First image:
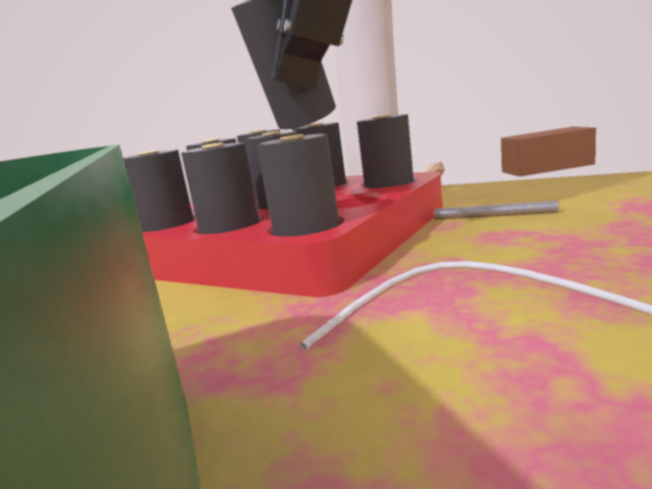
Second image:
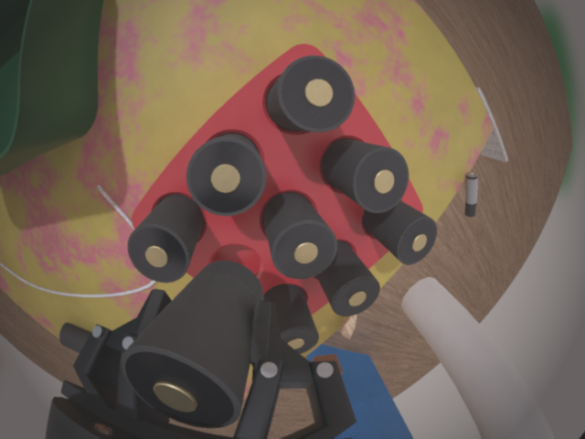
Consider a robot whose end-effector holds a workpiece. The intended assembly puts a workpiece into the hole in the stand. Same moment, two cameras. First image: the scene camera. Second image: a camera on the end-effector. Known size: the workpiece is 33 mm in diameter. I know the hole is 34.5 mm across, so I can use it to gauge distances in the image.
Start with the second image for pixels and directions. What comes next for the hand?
Tilt the workpiece's tail end 12.3° right and 13.2° away from the camera, pivoting on its tip. Shift the workpiece 3.6 mm right and 20.0 mm away from the camera. Then push it straight in.
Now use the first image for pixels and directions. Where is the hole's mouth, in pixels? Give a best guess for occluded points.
(353,200)
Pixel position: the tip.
(307,116)
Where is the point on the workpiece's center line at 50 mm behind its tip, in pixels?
(271,19)
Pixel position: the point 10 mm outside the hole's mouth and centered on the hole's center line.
(351,183)
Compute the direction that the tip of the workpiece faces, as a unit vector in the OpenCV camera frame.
[0.32, 0.81, 0.50]
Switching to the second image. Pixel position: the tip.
(228,293)
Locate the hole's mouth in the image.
(235,267)
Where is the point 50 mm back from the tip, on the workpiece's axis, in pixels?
(189,368)
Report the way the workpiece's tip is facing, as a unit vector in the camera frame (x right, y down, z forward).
[-0.01, -0.13, 0.99]
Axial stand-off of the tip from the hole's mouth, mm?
49.7 mm
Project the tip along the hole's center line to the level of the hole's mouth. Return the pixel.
(231,242)
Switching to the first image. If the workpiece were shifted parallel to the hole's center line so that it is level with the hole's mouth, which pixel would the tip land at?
(320,207)
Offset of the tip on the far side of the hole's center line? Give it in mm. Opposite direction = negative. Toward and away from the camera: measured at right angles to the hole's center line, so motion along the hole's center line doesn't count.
-6.3
